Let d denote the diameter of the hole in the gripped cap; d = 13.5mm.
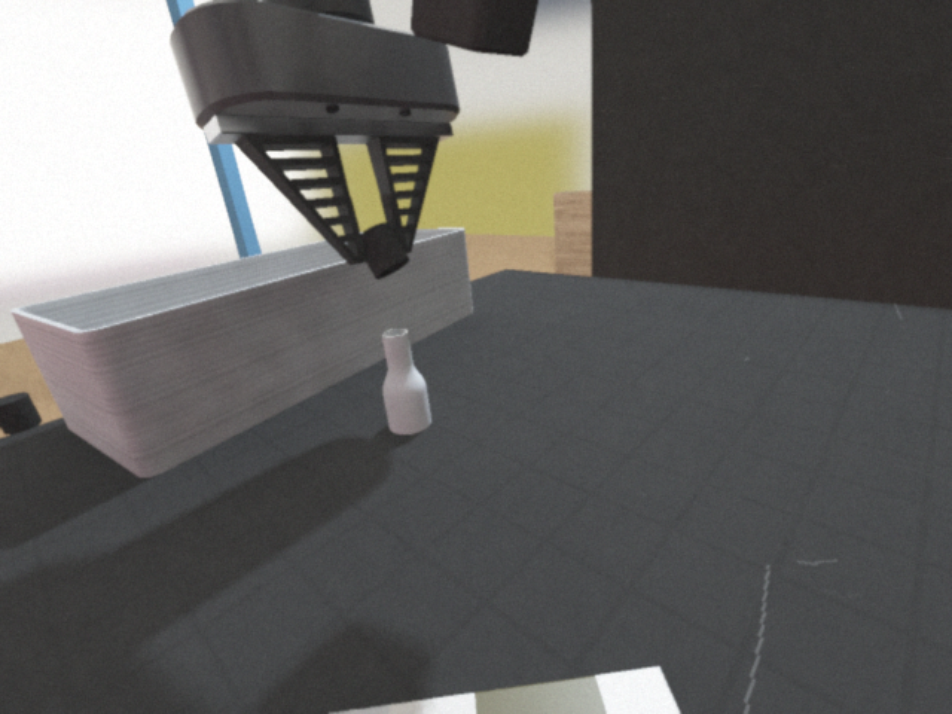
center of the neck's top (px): (394,332)
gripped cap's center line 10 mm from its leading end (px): (381,249)
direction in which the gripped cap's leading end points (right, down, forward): [0.51, 0.86, 0.07]
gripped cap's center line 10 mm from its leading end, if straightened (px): (389,246)
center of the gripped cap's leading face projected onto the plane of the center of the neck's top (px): (403,330)

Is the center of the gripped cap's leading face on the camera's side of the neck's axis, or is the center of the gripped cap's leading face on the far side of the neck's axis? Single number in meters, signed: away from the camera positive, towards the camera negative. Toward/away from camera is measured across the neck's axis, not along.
0.002

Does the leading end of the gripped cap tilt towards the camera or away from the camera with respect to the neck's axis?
towards

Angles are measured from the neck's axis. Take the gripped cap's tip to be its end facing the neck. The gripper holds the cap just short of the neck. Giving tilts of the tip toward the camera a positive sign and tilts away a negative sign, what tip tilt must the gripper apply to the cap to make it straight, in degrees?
-22°

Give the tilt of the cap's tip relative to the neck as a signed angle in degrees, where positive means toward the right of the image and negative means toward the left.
+22°
